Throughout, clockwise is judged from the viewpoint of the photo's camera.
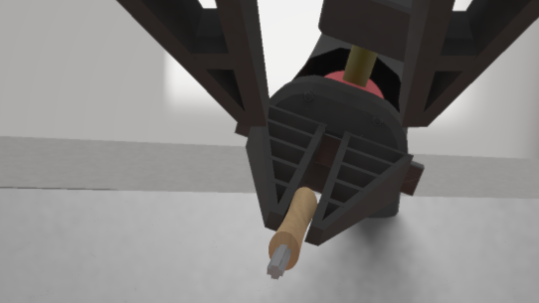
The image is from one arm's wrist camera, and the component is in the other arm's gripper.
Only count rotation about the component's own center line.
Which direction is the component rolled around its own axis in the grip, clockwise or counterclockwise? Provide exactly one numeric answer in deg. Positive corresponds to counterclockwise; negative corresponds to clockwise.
14
